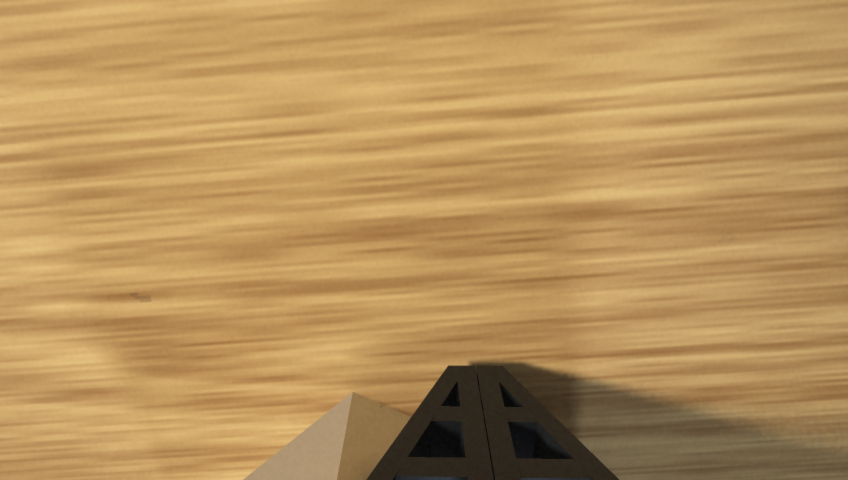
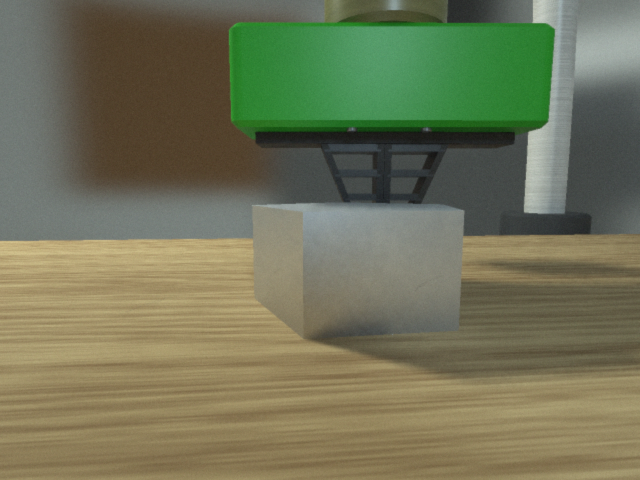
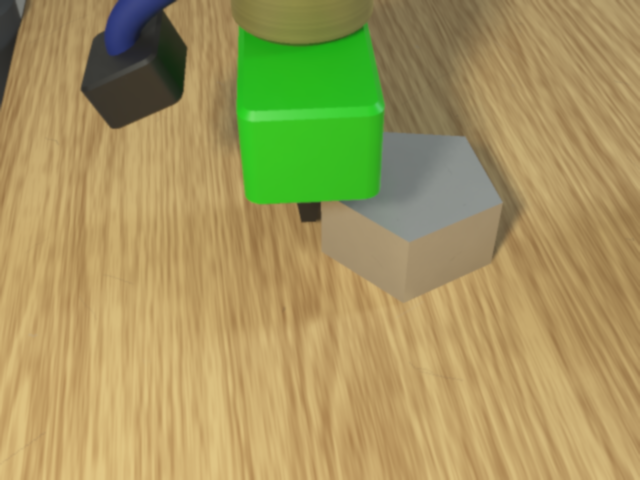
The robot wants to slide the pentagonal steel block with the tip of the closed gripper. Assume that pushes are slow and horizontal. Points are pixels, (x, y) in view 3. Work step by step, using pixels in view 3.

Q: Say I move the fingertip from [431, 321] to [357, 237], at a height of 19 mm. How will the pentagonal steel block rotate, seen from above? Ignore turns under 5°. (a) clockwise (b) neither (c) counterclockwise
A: Center of mass: [408, 209]
Looking along the push, its line passes 32 mm left of the center of mass.
Pushing on the left turns it clockwise.
Answer: a
